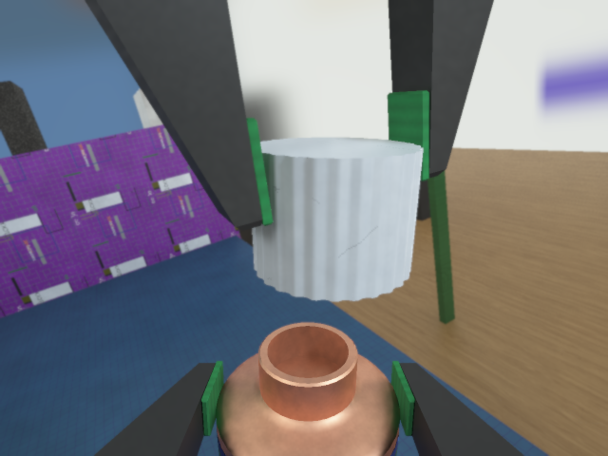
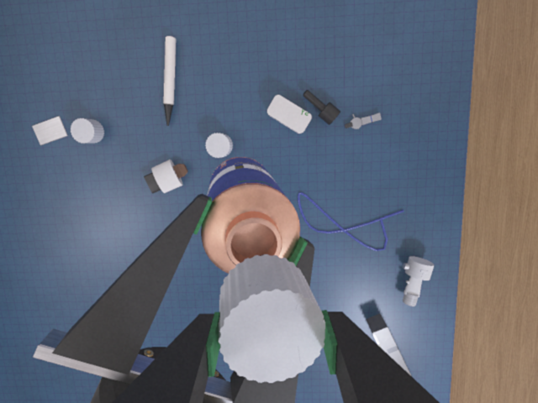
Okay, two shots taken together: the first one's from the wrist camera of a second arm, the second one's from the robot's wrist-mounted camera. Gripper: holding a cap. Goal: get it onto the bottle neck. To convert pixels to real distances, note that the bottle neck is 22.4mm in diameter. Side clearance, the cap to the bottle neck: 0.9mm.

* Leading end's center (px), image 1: (331, 262)
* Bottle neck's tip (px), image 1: (307, 349)
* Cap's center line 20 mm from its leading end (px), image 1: (334, 155)
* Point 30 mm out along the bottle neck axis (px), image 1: (308, 223)
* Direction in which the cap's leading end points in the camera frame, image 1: [0.00, 0.94, 0.33]
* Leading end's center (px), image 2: (264, 295)
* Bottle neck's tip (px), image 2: (254, 245)
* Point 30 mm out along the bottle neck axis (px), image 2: (263, 283)
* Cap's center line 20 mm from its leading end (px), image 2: (272, 334)
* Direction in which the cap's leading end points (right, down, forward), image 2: [-0.13, -0.26, 0.96]
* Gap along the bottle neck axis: 24.3 mm
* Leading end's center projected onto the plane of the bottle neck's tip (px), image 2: (257, 262)
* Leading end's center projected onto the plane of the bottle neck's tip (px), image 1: (328, 368)
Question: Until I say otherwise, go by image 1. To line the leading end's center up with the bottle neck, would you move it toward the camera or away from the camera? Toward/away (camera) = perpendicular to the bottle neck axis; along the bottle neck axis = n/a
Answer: Away
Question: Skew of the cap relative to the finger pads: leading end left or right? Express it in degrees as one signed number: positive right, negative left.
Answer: -7
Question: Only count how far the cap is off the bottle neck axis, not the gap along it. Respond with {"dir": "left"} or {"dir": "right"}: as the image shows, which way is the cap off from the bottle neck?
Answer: {"dir": "right"}
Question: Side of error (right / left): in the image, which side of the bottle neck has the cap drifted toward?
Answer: Right
